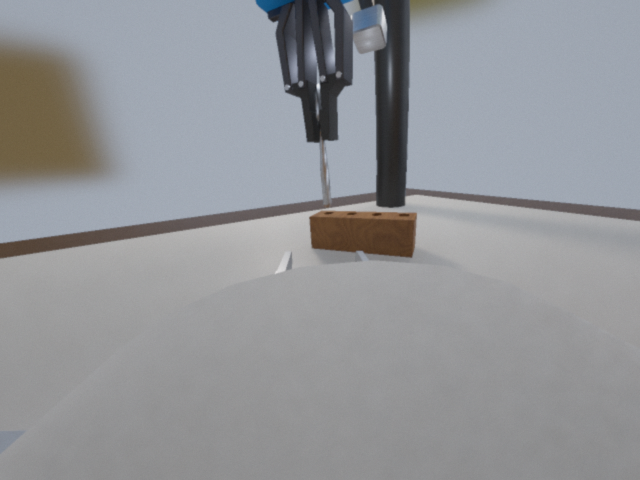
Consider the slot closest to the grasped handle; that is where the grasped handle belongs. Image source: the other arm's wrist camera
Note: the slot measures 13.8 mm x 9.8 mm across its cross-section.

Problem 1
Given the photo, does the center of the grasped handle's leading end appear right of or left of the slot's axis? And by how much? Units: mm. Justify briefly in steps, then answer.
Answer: Lower end at (327,207), slot at (328,213)
Gap along the axis ≈ 7.5 mm
Pushed straight in, it lands at (328,214)
Its miss has a component of 0.7 px left
Scale that way ≈ 0.91 px/mm
Offset = 0.7 / 0.91 = 0.8 mm
So: 0.8 mm left
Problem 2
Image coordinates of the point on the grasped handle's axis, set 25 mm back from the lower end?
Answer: (325,183)
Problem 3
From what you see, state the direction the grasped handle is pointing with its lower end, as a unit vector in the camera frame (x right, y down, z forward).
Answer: [0.09, 0.95, 0.30]
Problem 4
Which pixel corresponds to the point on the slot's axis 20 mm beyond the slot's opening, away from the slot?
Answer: (327,194)
